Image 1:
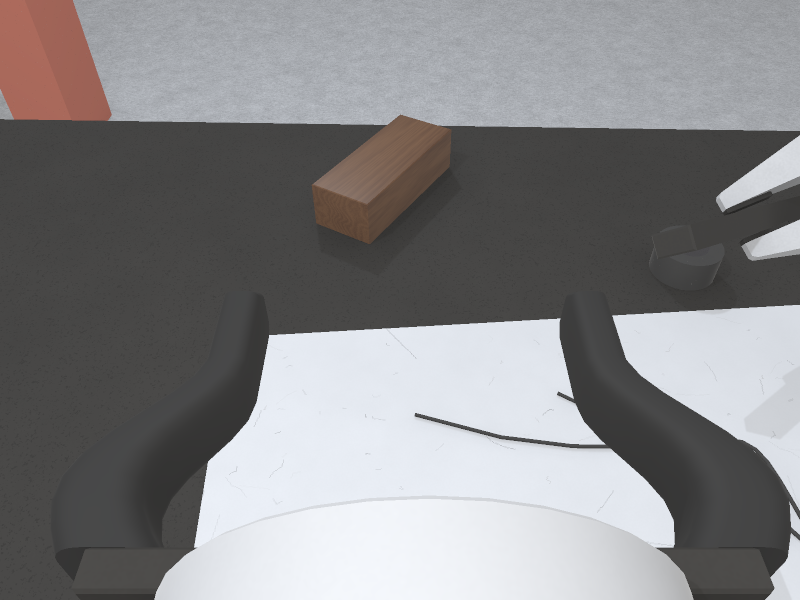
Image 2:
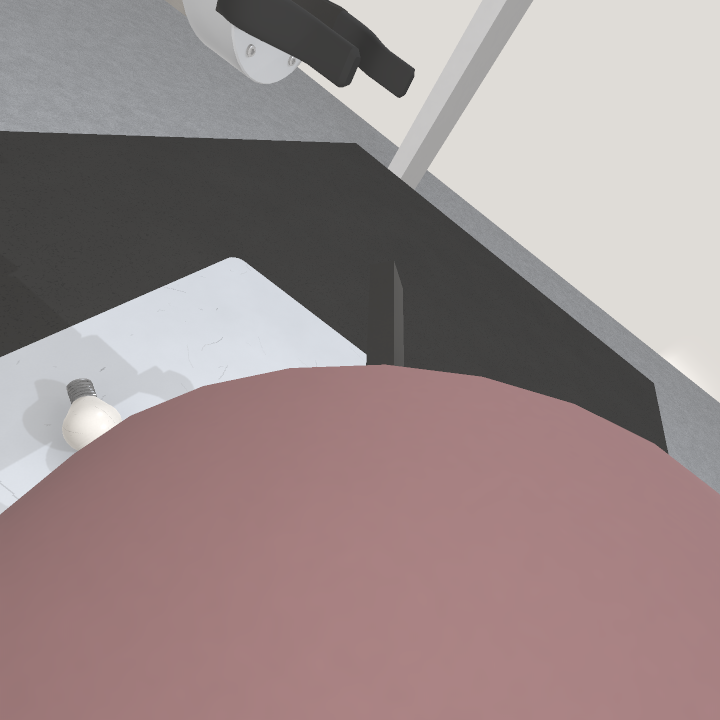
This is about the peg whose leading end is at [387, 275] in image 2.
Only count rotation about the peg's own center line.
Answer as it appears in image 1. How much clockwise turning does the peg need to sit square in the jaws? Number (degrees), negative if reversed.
-15
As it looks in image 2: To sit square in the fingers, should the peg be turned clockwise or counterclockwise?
clockwise
